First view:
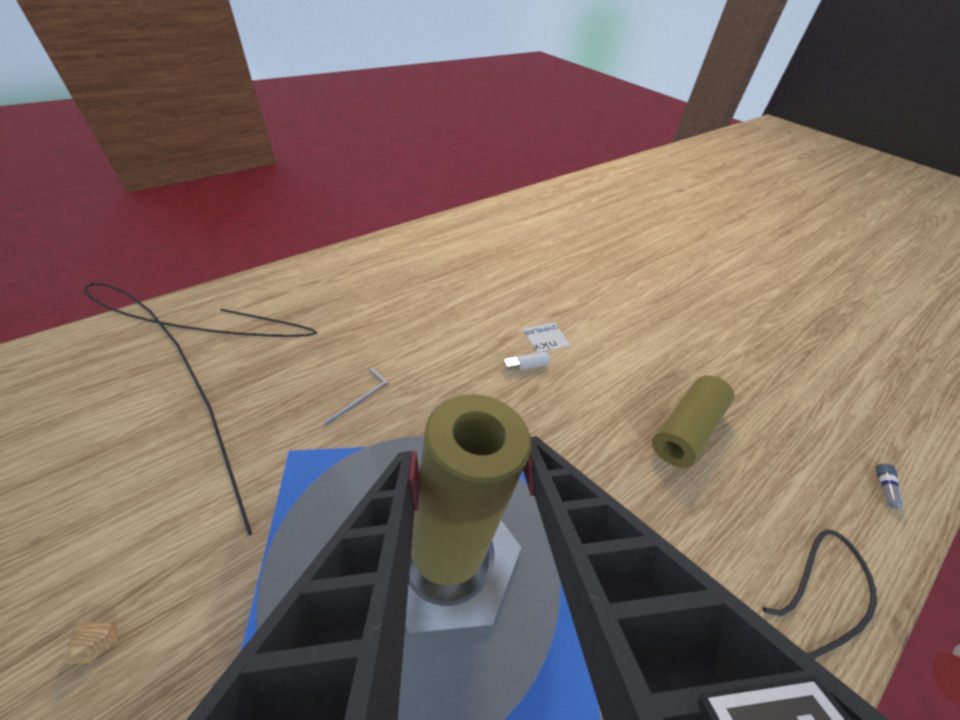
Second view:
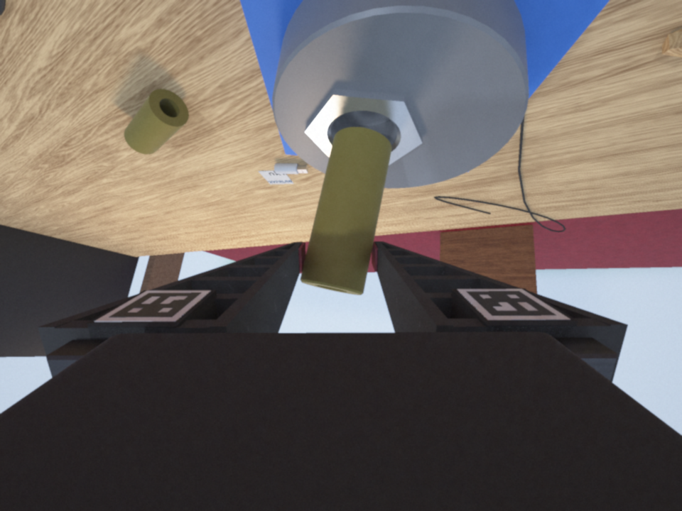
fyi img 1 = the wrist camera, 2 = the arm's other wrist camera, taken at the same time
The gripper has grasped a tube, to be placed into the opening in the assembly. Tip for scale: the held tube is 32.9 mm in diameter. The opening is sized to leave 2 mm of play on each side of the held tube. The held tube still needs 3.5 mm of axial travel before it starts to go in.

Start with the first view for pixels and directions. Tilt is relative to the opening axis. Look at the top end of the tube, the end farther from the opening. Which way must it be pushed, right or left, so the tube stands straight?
Left

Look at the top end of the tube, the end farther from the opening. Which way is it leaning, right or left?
Right

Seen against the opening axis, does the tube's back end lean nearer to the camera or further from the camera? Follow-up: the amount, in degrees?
further, 4°

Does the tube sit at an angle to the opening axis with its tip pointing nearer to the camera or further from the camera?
nearer

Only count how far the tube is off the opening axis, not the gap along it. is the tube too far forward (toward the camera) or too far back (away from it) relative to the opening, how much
too far back, 2.3 mm
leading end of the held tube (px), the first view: (448, 544)
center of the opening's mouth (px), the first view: (448, 553)
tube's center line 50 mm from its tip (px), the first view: (464, 485)
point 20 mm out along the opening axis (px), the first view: (448, 536)
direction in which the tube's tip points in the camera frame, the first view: [-0.17, 0.72, 0.67]
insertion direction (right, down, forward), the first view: [-0.07, 0.67, 0.74]
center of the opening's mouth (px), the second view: (363, 137)
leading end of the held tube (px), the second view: (362, 145)
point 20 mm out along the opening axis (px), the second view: (360, 169)
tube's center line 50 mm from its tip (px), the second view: (344, 230)
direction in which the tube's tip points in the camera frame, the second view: [0.21, -0.96, 0.18]
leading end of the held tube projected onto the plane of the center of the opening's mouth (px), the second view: (362, 140)
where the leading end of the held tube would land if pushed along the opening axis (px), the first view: (448, 547)

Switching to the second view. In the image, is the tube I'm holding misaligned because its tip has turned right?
Yes

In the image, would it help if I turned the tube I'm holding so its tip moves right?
No
